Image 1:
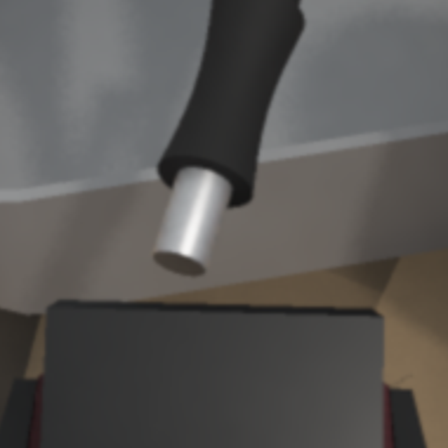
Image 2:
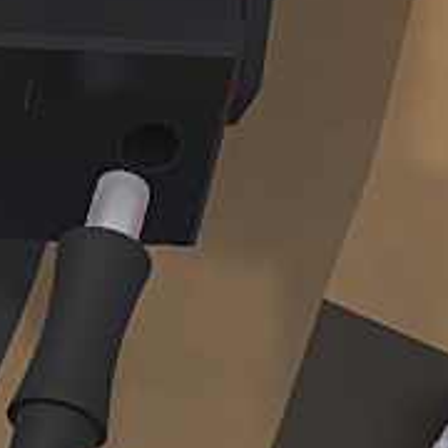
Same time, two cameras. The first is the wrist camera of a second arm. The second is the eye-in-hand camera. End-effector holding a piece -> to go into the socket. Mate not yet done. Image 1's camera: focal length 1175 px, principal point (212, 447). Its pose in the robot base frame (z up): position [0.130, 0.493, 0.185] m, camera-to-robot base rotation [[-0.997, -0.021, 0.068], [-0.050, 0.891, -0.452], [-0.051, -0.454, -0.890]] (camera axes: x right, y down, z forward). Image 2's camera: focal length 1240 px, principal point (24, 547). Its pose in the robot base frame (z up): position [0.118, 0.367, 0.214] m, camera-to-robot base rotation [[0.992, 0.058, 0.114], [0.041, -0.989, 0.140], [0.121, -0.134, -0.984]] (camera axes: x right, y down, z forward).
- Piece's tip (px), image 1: (179, 263)
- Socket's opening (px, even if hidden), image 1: (144, 328)
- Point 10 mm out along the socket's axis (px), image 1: (147, 230)
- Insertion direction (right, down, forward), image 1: [-0.03, 1.00, -0.09]
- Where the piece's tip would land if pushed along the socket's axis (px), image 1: (177, 328)
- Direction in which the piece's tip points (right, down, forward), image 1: [-0.28, 0.93, -0.23]
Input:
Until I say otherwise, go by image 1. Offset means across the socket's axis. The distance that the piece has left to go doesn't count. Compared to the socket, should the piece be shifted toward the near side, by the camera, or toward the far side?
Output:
Toward the far side, 1 mm.
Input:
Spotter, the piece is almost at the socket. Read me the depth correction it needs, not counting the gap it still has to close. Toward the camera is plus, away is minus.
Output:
-1 mm
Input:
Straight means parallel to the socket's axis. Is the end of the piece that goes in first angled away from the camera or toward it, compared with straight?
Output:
toward
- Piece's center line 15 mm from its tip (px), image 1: (220, 132)
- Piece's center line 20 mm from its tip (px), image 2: (79, 344)
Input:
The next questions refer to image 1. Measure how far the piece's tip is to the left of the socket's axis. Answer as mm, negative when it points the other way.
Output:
-3
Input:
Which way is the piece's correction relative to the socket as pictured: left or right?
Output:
Left
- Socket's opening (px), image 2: (150, 149)
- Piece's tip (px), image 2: (124, 188)
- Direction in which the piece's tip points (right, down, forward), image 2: [0.25, -0.90, 0.36]
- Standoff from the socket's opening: 7 mm
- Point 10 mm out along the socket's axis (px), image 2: (155, 216)
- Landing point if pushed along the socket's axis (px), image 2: (121, 144)
